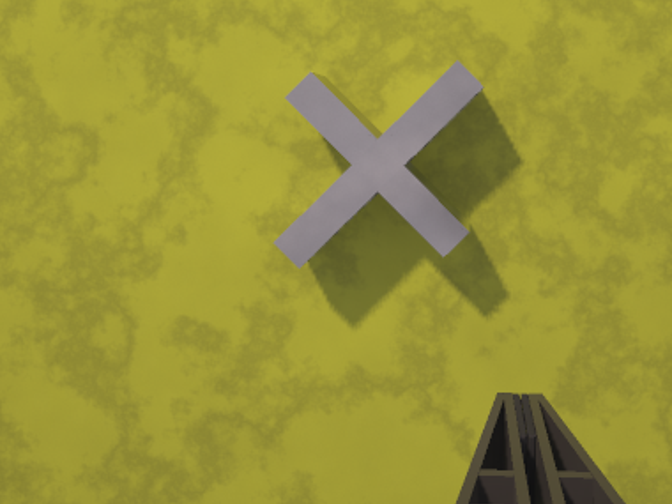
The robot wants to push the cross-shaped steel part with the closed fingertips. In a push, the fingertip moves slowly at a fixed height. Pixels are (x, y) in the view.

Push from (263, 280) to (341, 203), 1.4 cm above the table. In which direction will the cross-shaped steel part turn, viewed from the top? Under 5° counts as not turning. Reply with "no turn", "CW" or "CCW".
no turn
